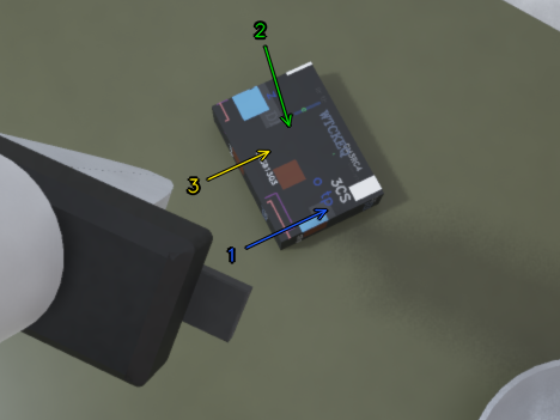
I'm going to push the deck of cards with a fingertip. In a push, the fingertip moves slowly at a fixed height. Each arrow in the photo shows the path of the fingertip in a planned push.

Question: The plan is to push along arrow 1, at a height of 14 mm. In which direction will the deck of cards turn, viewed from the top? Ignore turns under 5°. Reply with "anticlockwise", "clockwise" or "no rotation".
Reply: anticlockwise
